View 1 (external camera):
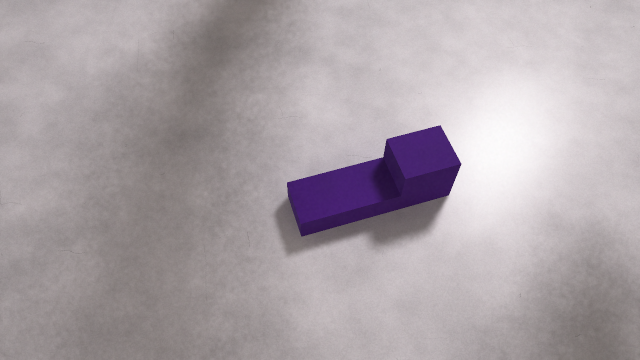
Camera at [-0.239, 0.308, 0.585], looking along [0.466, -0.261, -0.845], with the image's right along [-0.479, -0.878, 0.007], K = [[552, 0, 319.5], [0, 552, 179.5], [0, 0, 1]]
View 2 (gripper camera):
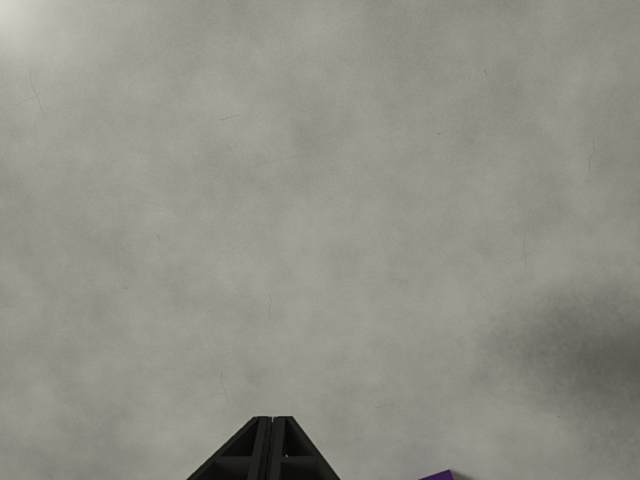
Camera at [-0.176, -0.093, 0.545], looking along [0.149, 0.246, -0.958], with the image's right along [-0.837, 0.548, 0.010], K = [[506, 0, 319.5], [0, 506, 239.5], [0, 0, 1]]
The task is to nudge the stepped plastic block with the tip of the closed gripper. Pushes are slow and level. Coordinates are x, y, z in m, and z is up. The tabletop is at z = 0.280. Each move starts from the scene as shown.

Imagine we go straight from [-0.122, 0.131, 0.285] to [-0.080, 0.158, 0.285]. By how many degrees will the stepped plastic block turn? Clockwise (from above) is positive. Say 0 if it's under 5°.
-25

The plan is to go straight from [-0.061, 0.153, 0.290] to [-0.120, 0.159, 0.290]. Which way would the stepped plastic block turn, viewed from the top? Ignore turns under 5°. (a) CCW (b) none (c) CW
c

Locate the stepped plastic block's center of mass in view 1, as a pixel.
[384, 180]

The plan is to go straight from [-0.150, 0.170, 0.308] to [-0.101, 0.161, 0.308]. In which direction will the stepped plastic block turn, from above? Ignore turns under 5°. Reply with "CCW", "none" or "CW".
CCW

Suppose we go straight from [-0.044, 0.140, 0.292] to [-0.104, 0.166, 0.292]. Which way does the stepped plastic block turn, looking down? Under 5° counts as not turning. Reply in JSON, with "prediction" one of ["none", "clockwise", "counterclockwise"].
{"prediction": "clockwise"}

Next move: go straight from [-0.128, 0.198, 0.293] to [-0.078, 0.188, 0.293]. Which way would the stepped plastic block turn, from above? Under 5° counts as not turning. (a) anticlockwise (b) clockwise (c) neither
b

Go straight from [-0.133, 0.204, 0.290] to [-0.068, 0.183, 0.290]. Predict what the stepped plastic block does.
It slides, and turns clockwise by about 60° (seen from above).

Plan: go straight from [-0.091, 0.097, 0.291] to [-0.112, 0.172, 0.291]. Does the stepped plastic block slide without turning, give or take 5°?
No
